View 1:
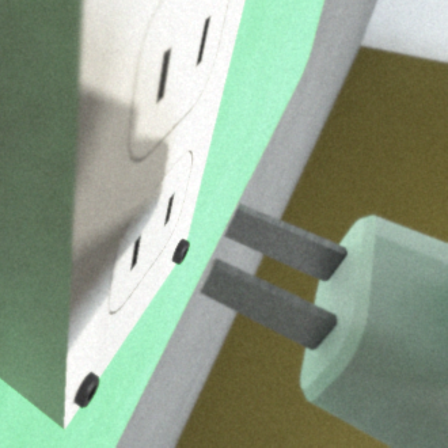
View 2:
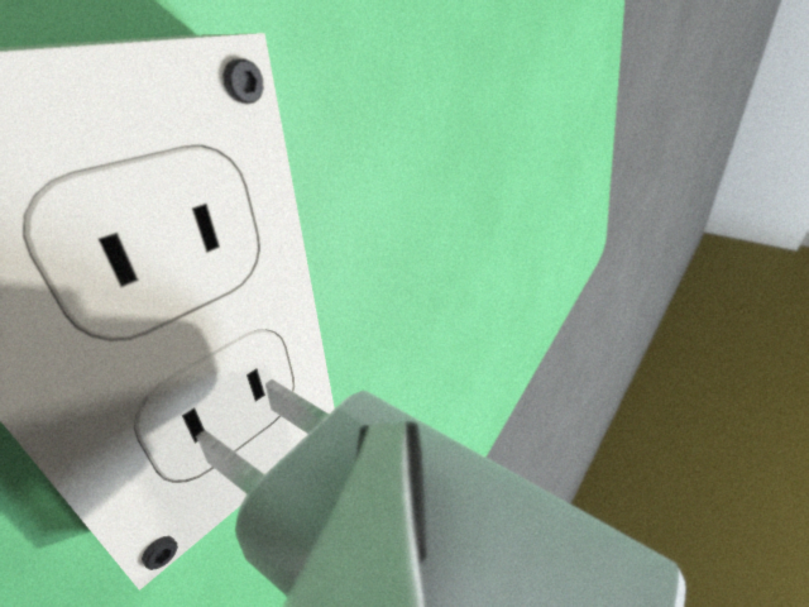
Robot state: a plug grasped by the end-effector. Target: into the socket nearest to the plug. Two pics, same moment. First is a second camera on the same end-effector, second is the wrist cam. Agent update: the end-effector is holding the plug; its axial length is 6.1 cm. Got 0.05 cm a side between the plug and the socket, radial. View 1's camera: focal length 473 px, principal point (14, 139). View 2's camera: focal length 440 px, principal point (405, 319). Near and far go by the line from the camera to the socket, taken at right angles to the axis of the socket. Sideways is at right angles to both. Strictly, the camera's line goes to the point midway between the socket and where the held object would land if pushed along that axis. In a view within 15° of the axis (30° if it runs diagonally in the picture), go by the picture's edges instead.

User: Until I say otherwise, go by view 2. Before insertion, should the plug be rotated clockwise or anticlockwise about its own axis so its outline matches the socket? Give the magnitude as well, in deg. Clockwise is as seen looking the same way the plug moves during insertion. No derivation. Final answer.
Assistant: 0.1° clockwise
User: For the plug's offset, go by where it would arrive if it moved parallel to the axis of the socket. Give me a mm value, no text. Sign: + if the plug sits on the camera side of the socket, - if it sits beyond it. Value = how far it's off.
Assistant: 6.5
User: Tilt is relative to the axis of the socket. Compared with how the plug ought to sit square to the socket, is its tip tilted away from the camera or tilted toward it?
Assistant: Toward it
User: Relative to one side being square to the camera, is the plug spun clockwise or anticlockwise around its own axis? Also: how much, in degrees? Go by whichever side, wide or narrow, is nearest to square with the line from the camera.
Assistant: 22.8° clockwise
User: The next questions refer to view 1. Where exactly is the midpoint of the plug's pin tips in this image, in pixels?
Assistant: (217, 244)
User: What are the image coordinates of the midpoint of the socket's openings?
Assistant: (153, 230)
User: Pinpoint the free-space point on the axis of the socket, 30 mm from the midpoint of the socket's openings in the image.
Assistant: (357, 327)
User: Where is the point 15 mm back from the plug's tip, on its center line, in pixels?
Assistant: (330, 297)
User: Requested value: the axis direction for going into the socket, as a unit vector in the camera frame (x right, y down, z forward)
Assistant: [-0.77, -0.34, 0.54]
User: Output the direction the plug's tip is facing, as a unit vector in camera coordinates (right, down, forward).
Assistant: [-0.83, -0.37, 0.42]
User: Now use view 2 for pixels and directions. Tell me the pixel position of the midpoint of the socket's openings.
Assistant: (226, 404)
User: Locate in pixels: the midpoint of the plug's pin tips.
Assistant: (239, 417)
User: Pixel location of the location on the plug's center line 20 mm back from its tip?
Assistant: (334, 484)
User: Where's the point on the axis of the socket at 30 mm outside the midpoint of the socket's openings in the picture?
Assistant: (340, 494)
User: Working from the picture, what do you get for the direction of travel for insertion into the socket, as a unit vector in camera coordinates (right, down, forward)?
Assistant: [-0.77, -0.34, 0.54]
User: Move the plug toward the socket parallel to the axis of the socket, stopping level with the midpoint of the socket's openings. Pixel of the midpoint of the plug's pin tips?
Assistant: (203, 389)
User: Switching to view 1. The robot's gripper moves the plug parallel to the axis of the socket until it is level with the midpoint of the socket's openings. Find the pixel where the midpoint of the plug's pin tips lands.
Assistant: (150, 214)
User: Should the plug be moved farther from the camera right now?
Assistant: Yes
